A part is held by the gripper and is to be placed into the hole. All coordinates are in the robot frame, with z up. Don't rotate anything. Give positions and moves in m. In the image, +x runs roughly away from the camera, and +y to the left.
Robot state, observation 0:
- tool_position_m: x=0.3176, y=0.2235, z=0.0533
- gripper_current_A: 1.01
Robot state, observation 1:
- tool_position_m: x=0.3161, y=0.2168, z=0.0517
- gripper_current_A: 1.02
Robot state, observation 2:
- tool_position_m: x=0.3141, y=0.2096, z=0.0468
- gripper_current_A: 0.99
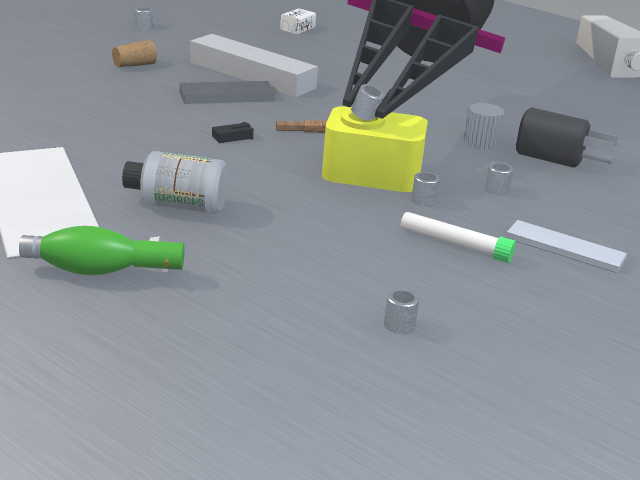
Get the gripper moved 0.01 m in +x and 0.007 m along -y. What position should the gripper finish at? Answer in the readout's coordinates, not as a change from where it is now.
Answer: x=0.3241, y=0.2026, z=0.0468
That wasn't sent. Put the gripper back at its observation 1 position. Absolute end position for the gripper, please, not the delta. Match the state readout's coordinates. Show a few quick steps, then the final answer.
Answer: Now at x=0.3141, y=0.2096, z=0.0468
Move by x=0.0020, y=0.0072, z=0.0049
x: 0.3141 + 0.0020 = 0.3161
y: 0.2096 + 0.0072 = 0.2168
z: 0.0468 + 0.0049 = 0.0517
Answer: x=0.3161, y=0.2168, z=0.0517
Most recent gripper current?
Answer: 0.99 A
